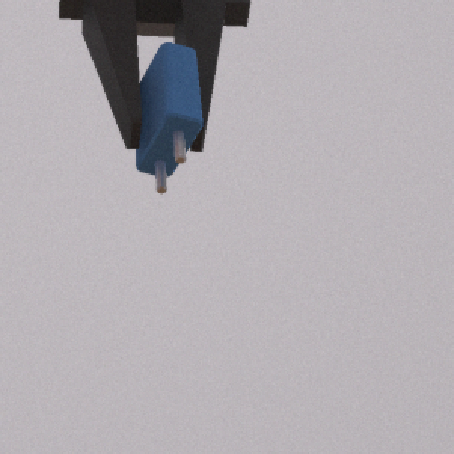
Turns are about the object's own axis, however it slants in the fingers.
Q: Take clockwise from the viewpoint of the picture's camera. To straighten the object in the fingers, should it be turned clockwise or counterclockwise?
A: counterclockwise
